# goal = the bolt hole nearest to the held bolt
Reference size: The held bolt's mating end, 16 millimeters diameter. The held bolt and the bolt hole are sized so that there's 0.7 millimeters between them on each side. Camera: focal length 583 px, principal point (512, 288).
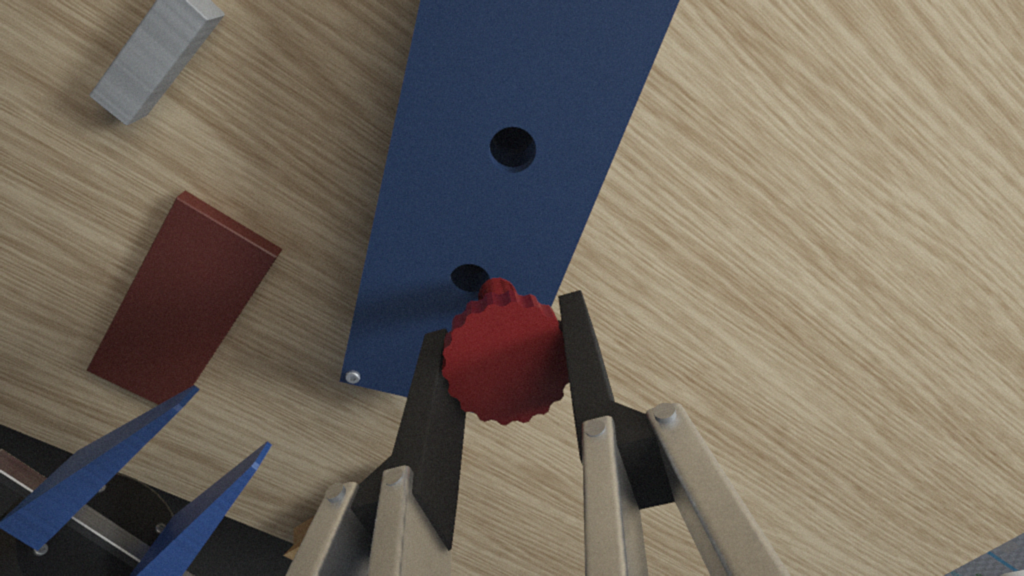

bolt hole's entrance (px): (469, 282)
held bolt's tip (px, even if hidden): (497, 296)
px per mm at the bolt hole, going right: 2.4
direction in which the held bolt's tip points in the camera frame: [-0.07, -0.27, 0.96]
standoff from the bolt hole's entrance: 9 mm
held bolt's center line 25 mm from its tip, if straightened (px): (496, 331)
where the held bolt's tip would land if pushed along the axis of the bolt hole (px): (497, 284)
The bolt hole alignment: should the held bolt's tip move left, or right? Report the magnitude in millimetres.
12 mm left
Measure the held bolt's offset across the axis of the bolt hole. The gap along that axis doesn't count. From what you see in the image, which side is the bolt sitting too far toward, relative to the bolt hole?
The right
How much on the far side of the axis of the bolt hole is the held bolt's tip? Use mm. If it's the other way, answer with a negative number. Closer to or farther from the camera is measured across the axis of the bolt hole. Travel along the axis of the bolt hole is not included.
0
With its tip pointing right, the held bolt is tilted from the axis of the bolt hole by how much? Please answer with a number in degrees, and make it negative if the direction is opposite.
-3
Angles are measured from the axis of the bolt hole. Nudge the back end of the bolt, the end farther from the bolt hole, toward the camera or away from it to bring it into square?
Away from it
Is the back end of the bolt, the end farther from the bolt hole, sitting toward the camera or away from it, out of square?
Toward the camera
